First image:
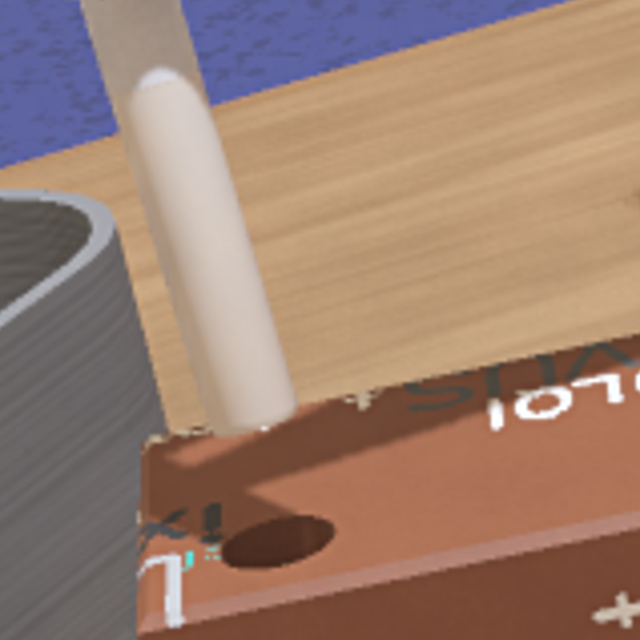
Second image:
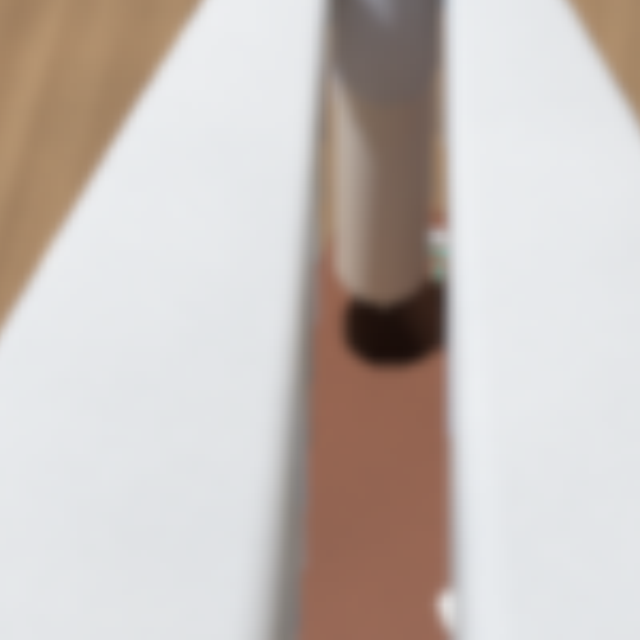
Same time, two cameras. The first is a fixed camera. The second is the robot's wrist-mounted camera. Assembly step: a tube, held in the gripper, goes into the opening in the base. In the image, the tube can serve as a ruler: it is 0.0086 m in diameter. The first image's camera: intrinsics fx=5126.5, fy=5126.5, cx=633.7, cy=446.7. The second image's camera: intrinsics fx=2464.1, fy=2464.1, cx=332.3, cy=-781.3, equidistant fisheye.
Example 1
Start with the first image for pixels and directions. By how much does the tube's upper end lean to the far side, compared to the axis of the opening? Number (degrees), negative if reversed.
+13.2
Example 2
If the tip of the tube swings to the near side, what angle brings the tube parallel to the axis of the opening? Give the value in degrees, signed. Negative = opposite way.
-13.2
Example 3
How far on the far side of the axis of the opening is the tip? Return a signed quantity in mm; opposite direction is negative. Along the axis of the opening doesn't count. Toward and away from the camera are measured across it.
+1.5
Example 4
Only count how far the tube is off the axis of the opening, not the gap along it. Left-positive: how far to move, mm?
0.7 mm
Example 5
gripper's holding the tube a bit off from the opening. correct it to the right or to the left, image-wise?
to the left
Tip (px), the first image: [256, 424]
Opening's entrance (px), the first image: [277, 542]
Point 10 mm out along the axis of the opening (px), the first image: [254, 446]
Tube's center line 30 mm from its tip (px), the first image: [163, 114]
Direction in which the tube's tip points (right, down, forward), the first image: [0.27, 0.95, 0.18]
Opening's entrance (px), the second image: [397, 319]
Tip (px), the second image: [383, 267]
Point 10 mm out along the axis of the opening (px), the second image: [374, 266]
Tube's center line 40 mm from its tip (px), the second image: [388, 13]
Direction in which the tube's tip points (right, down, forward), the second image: [0.01, 0.82, 0.57]
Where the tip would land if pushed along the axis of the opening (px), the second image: [410, 328]
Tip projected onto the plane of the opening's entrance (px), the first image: [283, 534]
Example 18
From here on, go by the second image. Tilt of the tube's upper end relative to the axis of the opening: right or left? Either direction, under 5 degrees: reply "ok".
Right
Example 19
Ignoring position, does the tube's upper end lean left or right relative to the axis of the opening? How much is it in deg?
Right, 12.1 degrees
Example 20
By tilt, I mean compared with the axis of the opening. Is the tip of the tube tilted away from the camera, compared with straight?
Yes
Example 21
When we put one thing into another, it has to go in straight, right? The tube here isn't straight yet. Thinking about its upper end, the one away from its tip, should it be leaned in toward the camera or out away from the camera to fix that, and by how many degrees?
Out away from the camera, 6.0 degrees.
